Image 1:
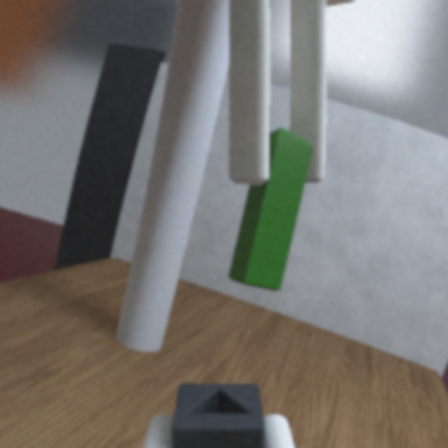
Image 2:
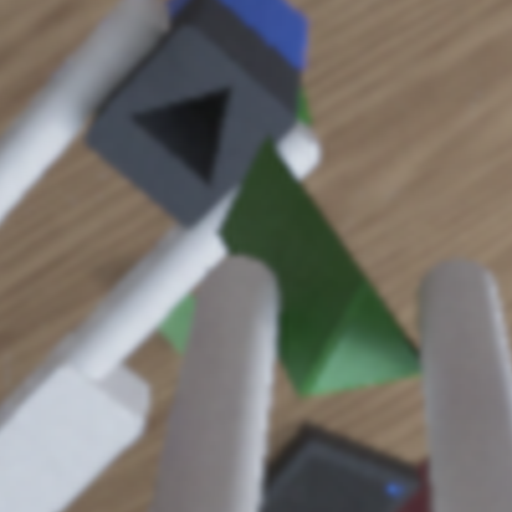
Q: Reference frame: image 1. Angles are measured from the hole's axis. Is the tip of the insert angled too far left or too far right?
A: Too far left
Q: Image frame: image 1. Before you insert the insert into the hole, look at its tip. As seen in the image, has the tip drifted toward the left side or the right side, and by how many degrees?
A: The left side, 12 degrees
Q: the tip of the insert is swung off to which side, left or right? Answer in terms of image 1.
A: left
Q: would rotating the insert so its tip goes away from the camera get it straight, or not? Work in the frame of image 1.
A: yes
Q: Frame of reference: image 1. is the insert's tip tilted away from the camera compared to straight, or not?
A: no
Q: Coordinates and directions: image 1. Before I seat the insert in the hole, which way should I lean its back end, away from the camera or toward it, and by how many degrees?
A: Toward the camera, by 12 degrees.
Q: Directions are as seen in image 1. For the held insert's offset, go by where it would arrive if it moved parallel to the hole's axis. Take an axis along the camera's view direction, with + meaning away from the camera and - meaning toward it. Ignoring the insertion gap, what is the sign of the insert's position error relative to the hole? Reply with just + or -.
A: +
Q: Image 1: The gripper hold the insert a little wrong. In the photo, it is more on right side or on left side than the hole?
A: Right side
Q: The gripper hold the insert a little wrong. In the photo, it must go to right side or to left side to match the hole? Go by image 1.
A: Left side
